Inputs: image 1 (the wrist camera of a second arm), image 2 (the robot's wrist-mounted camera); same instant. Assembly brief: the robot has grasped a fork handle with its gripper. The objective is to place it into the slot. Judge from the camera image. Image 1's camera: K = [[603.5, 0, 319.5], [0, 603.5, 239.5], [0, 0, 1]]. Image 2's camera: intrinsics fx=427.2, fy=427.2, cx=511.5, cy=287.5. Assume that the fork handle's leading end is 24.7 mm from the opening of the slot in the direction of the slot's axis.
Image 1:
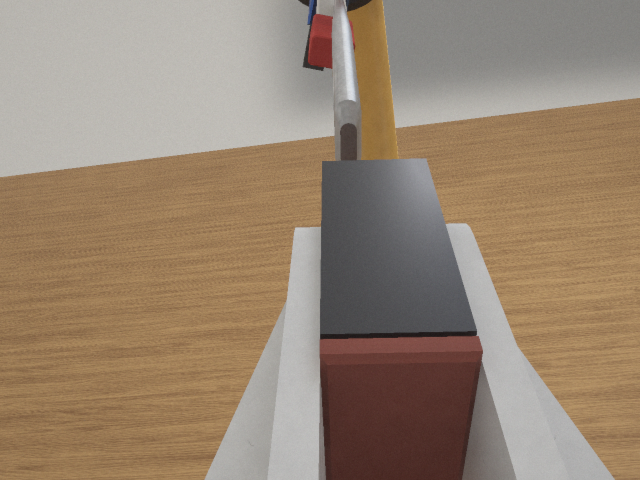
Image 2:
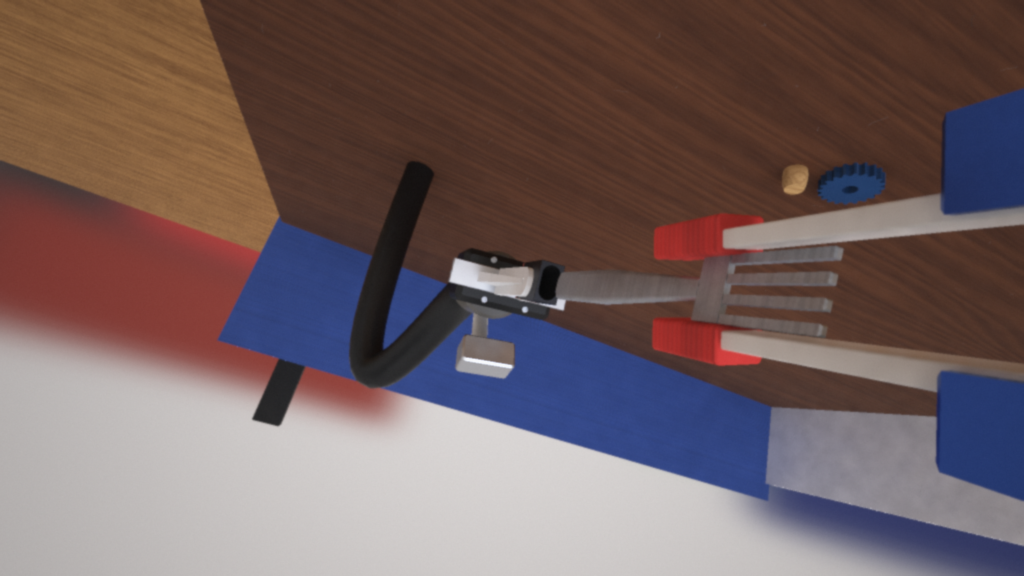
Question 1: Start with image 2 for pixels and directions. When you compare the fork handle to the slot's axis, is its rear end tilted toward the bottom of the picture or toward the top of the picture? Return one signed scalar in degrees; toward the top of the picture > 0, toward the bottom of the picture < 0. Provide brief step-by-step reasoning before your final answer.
Leading end at (559, 285)
50 mm back along its center line: (603, 286)
If it were straight, that would be at (604, 286)
The difference has a component of 0.5 px toward the bottom of the picture
At about 2.4 px/mm, that's 0.5 / 2.4 = 0.2 mm
Its rear end leans asin(0.2 / 50) = 0° that way
=> 0
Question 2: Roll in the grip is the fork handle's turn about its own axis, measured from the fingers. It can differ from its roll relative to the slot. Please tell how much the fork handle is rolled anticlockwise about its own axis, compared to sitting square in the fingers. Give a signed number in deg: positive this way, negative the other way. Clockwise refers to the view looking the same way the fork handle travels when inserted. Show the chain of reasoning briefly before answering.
Across its leading end, its midline runs from (557, 293) to (561, 277)
Square in the fingers, that would run from (559, 293) to (559, 277)
So it's rolled about 13° clockwise
=> -13
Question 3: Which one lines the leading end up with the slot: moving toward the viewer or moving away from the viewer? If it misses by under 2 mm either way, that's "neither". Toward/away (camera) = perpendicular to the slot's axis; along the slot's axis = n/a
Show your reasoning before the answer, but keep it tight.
Image 2: leading end at (559, 285), slot at (549, 282)
Image 1: leading end at (348, 144), slot at (372, 228)
Let g be the gap along the axis, d the offset away from image 2's camera, and s the offset downward in image 2
s ≈ 1.7 mm
In image 2 it looks 5.3 mm out along the axis: 0.35 g + 0.94 d - 0.01 s = 5.3
In image 1 it looks 16.1 mm out along the axis: 0.56 g - 0.28 d + 0.78 s = 16.1
Solving: g = 24.6 mm, d = -3.5 mm
=> Away
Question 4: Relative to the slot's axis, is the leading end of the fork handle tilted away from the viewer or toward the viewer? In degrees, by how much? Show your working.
Leading end at (559, 285)
50 mm back along its center line: (603, 286)
If it were straight, that would be at (604, 286)
The difference has a component of 0.3 px toward the viewer
At about 2.18 px/mm, that's 0.3 / 2.18 = 0.1 mm
Its rear end leans asin(0.1 / 50) = 0° that way
=> 0°
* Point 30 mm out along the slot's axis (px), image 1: (363, 143)
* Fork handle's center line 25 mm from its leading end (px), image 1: (345, 94)
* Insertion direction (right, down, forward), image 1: [-0.01, 0.57, -0.82]
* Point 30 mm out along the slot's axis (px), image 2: (569, 282)
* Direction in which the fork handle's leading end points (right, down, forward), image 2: [-0.26, -0.01, 0.97]
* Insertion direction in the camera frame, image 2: [-0.26, -0.01, 0.96]
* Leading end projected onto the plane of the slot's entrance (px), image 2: (544, 285)
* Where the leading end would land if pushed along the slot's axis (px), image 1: (353, 215)
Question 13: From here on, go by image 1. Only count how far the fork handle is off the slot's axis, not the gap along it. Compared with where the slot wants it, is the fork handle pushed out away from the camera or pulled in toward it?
Pulled in
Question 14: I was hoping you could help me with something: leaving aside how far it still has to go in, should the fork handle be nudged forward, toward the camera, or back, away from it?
back
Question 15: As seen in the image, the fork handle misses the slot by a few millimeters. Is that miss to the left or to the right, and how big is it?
To the left, 2.7 mm
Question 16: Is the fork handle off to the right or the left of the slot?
It's off to the left.
